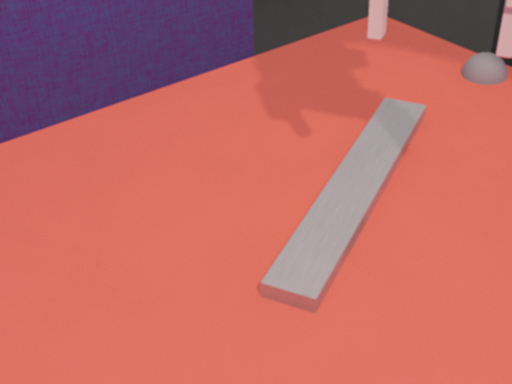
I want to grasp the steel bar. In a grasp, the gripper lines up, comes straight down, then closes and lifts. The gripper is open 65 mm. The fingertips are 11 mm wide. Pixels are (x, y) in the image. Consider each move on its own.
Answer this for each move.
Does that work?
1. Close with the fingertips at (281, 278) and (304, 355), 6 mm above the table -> No.
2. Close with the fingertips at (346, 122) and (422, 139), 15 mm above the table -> No.
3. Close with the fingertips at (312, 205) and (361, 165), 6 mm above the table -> No.
